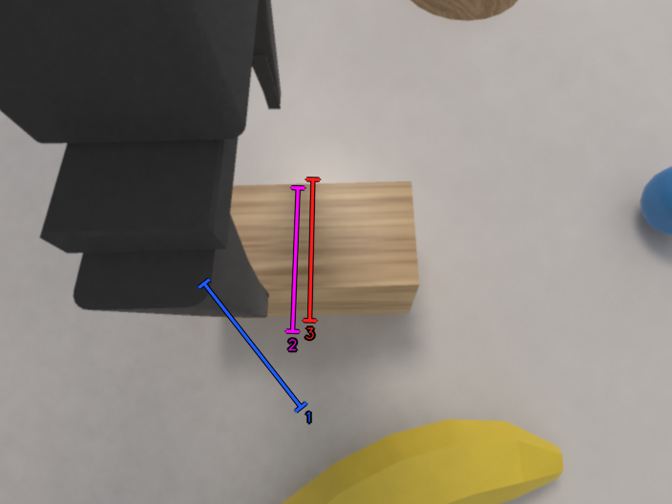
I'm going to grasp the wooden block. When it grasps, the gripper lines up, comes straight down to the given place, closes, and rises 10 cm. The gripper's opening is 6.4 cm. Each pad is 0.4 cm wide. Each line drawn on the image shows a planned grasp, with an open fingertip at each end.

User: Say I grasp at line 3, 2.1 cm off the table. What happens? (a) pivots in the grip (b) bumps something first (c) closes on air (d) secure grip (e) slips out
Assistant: d
